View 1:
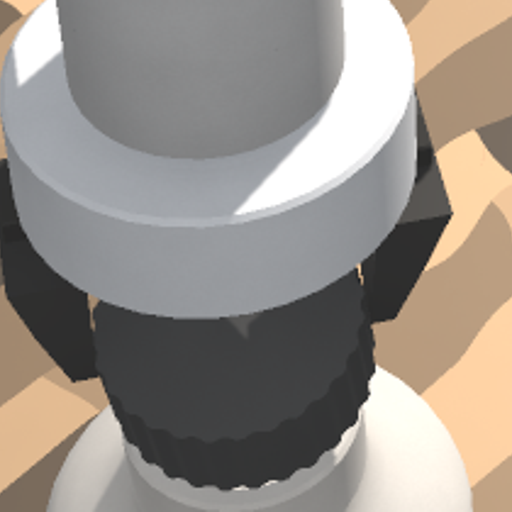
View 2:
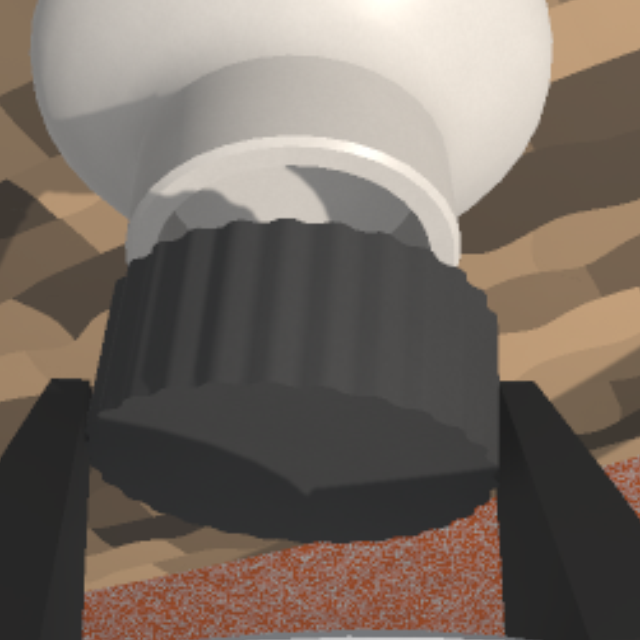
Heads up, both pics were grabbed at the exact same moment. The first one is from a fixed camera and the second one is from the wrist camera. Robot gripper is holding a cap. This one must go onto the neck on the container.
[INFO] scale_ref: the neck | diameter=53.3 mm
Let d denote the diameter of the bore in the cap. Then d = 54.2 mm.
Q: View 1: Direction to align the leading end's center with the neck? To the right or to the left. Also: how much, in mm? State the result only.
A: 1 mm left
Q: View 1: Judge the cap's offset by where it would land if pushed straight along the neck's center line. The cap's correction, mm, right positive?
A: -1 mm
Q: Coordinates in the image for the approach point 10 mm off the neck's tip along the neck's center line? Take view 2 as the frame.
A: (293,315)
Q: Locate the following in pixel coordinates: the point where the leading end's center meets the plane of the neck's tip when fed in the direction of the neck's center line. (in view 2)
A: (302,265)
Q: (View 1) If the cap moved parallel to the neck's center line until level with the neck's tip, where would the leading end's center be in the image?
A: (248,403)
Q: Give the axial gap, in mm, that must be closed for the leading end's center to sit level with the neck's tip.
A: 13 mm
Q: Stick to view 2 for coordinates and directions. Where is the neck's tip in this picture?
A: (293,265)
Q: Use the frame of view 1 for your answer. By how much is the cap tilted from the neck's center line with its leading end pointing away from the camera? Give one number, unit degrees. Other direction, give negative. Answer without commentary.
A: 8
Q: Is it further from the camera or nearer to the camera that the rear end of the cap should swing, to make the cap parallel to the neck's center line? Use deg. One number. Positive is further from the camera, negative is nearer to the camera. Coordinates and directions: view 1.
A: 8
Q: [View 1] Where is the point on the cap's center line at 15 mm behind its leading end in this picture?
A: (233,333)
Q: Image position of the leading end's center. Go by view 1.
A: (243,366)
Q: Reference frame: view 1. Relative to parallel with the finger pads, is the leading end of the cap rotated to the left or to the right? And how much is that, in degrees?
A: 6° right
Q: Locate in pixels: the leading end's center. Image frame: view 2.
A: (303,333)
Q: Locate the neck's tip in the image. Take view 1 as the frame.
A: (241,405)
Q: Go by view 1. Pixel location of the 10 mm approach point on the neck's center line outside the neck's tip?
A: (237,378)
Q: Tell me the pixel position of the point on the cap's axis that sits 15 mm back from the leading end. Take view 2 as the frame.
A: (294,423)
